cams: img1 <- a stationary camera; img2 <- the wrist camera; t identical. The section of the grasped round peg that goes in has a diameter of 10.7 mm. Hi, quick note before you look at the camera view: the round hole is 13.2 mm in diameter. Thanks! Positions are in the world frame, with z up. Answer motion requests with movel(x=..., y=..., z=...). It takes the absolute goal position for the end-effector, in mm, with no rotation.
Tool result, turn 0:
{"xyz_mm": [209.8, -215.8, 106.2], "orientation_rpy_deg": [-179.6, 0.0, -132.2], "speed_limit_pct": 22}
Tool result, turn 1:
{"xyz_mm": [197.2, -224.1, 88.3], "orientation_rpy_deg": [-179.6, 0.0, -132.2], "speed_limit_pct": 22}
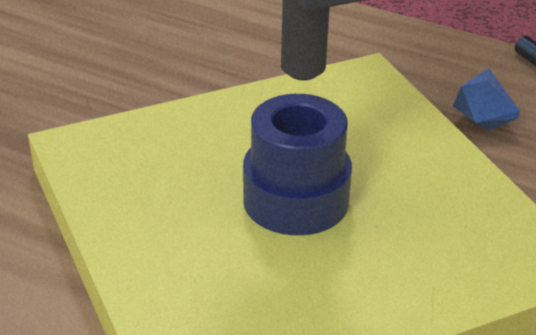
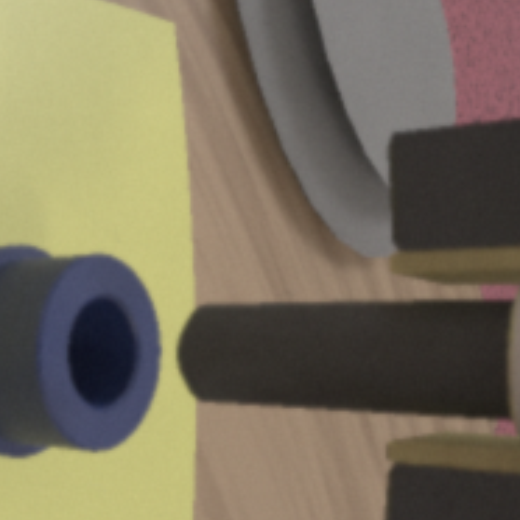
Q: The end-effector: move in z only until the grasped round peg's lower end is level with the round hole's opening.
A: movel(x=197.2, y=-224.1, z=74.9)
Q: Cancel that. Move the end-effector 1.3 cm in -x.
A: movel(x=184.2, y=-224.1, z=88.3)
